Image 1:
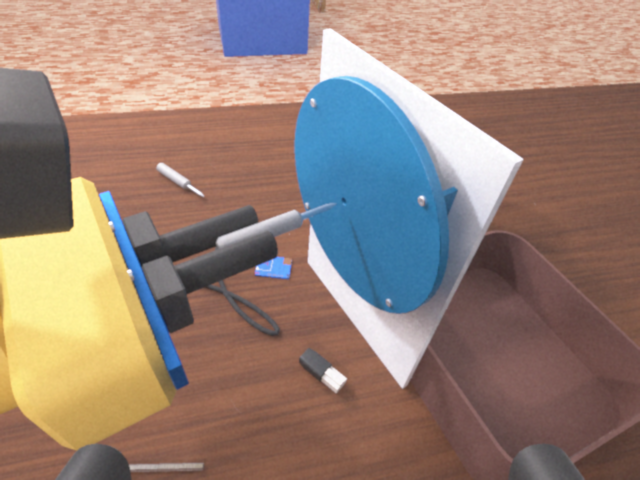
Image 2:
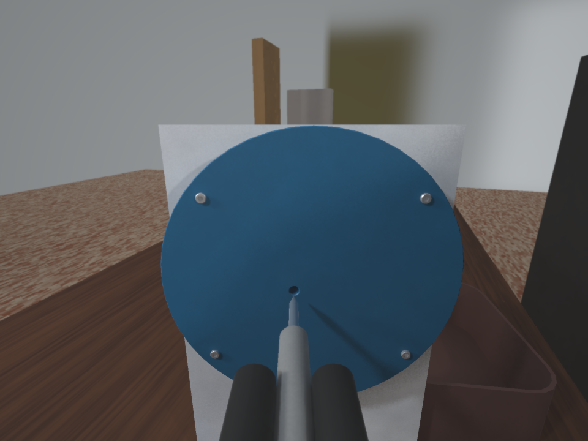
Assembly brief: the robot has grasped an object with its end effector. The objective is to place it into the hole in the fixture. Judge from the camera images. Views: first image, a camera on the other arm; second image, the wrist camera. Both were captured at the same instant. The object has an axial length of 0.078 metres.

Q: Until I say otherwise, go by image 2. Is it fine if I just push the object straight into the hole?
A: Yes. It's lined up and straight, so guide it straight in.

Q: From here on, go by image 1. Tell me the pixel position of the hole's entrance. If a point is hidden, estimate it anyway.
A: (344, 201)

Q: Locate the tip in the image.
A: (336, 203)

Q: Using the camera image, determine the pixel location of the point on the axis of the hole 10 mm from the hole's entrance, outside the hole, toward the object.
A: (330, 206)

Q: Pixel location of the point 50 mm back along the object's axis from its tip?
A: (264, 231)

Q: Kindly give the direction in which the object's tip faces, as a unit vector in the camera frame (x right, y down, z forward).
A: [0.85, -0.35, 0.40]

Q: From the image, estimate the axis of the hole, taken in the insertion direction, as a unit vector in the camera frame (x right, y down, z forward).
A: [0.85, -0.34, 0.40]

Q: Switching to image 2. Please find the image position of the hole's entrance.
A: (294, 290)

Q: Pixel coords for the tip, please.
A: (293, 296)

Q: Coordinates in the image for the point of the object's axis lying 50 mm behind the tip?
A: (293, 384)

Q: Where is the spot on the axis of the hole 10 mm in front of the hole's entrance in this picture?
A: (294, 302)

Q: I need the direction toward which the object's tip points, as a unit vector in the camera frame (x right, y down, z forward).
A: [0.00, -0.29, 0.96]

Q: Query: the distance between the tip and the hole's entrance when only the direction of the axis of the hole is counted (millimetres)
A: 5.3 mm

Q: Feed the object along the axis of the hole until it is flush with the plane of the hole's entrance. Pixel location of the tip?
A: (293, 290)

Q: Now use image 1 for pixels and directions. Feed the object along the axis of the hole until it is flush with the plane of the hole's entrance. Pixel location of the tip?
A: (343, 201)
